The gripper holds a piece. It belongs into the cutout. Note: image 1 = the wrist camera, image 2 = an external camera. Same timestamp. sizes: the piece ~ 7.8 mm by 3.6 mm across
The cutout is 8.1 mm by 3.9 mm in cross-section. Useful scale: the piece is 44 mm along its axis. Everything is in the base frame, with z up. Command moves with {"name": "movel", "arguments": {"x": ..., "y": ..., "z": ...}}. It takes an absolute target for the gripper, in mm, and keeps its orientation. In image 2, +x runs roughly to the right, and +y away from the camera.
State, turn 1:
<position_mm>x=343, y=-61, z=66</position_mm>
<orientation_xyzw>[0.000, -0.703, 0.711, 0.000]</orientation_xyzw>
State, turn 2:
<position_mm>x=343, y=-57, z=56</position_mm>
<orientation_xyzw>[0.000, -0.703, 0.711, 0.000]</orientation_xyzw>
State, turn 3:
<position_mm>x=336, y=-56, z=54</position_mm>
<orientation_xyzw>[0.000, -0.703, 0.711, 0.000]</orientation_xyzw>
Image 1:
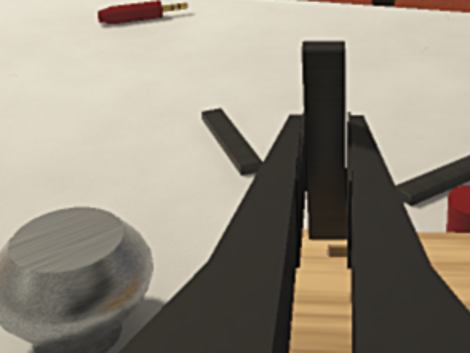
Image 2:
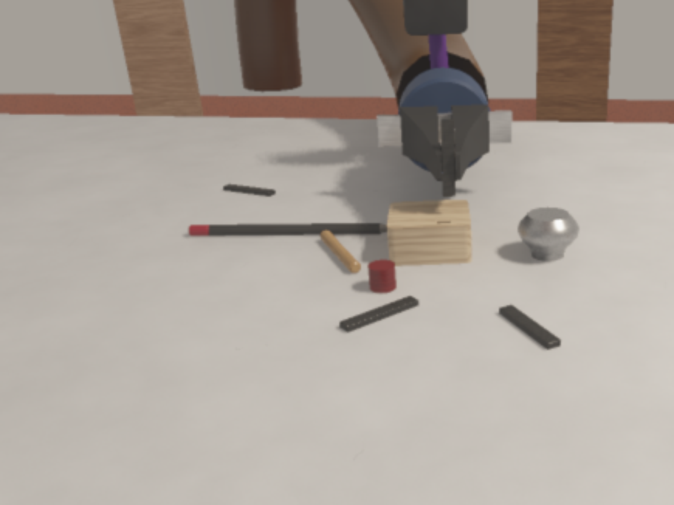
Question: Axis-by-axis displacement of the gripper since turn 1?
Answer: x=-7, y=5, z=-12
